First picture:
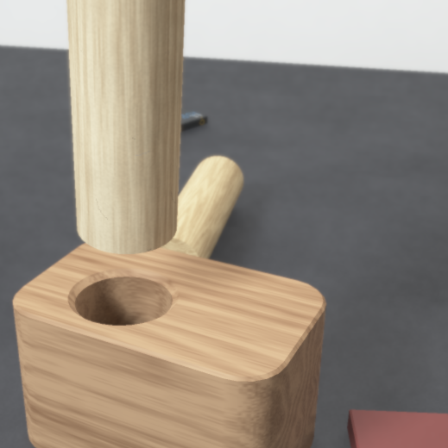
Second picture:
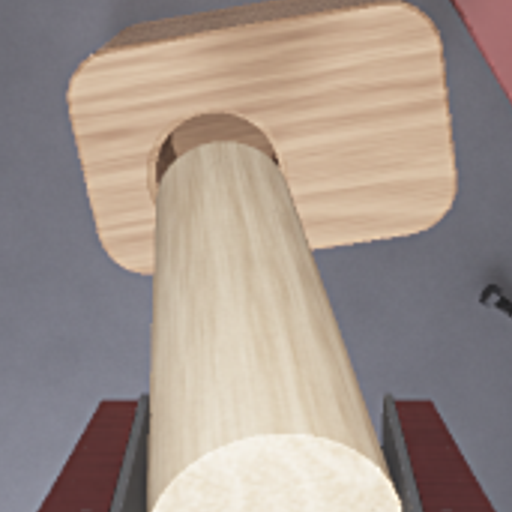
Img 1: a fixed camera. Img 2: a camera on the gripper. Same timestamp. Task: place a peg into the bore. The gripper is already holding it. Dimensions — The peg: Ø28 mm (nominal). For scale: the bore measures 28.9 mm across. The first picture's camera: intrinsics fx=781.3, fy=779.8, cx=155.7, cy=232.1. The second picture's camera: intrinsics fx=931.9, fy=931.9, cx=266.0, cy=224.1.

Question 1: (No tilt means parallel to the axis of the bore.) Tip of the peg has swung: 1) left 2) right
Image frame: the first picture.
1

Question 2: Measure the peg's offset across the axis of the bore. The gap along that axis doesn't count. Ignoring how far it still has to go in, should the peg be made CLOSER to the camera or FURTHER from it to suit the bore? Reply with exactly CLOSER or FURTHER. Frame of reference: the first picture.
FURTHER

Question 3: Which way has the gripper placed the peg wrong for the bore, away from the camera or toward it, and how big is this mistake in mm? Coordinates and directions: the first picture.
Toward the camera, 2 mm.

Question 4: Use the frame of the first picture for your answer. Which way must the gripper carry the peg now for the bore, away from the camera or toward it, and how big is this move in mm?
Away from the camera, 2 mm.

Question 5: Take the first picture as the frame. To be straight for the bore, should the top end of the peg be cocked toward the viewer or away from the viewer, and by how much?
Away from the viewer, 7°

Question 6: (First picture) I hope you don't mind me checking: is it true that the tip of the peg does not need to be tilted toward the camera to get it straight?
No

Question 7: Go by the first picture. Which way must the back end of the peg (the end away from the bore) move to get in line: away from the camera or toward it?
Away from the camera

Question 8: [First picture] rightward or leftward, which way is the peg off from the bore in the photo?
rightward

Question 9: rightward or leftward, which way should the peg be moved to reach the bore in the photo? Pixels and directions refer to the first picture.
leftward

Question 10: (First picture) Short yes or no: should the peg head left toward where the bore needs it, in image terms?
Yes
